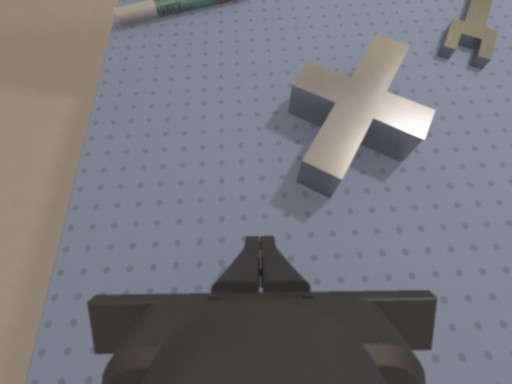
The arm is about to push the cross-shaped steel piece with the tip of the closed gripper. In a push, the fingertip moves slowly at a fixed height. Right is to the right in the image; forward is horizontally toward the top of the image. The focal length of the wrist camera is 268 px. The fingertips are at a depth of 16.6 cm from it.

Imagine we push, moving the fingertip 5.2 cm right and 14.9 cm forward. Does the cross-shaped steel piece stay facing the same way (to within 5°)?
No.

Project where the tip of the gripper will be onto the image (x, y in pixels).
(320, 72)

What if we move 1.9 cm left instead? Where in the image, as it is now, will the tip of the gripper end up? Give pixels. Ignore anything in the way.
(228, 250)

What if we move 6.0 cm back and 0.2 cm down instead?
(260, 362)

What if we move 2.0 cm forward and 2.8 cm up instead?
(259, 202)

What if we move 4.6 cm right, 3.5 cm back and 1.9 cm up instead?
(351, 311)
